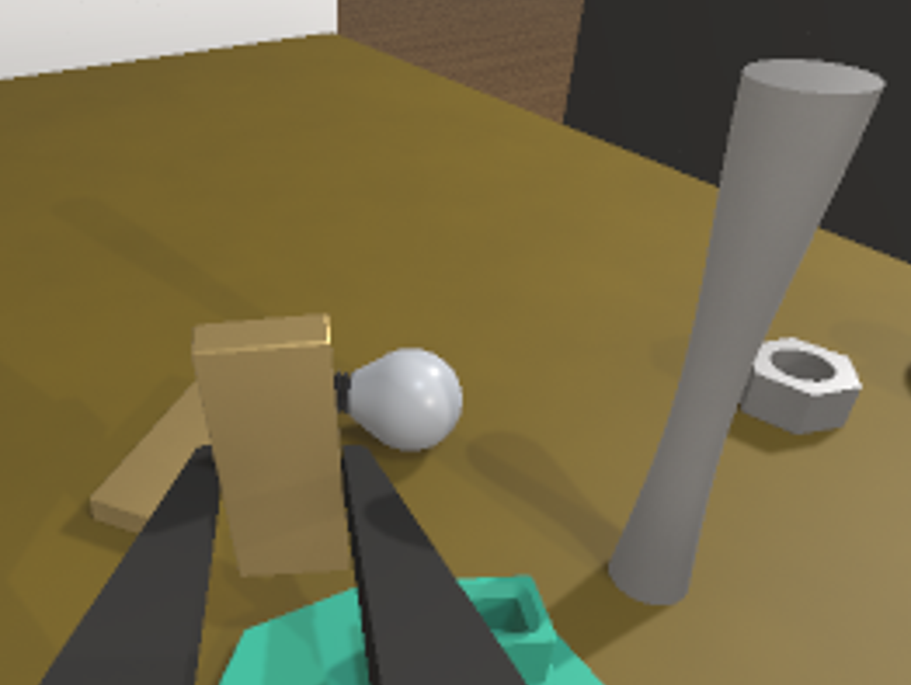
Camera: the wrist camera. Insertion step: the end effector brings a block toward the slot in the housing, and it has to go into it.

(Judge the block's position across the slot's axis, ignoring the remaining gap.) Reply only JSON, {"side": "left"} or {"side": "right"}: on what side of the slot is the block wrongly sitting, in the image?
{"side": "left"}

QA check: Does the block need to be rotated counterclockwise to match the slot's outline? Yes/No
Yes

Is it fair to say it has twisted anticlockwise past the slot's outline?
No

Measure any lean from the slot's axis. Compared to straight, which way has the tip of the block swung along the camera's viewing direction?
Away from the camera

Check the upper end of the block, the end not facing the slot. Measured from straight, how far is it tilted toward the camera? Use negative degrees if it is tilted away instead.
7°

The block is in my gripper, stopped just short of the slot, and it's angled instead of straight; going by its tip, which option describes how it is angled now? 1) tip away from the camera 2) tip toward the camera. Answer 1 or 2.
1

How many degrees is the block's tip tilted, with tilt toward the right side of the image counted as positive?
4°

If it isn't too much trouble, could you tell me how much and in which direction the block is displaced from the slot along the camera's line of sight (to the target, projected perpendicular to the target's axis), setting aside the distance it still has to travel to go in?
6.6 mm away from the camera

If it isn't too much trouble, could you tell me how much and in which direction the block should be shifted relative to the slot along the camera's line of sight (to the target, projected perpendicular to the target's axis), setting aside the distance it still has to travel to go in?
6.6 mm toward the camera

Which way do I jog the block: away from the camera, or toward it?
toward
